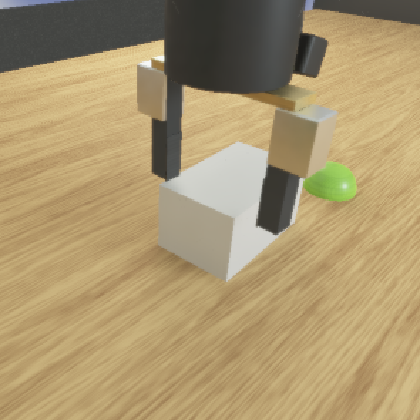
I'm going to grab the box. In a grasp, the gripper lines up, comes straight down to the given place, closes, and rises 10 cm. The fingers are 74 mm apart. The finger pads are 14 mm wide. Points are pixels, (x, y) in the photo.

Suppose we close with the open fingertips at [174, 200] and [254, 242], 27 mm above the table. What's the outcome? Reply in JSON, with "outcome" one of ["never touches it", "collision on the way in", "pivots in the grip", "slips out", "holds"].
{"outcome": "holds"}
